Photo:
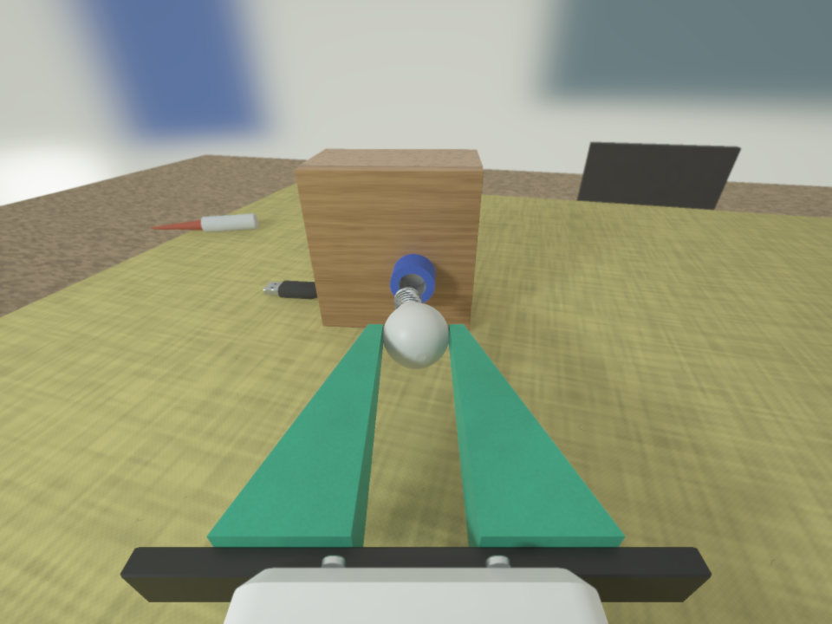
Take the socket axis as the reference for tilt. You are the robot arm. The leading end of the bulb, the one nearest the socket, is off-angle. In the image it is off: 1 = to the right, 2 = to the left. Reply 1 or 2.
2
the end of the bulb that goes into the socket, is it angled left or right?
left
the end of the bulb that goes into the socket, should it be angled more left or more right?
right
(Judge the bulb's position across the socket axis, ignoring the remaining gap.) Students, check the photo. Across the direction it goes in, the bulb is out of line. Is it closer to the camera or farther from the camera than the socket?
Closer
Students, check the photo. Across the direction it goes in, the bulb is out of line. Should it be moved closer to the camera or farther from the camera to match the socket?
Farther
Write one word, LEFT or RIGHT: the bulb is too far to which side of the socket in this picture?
LEFT
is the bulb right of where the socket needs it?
no
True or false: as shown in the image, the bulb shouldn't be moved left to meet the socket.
True
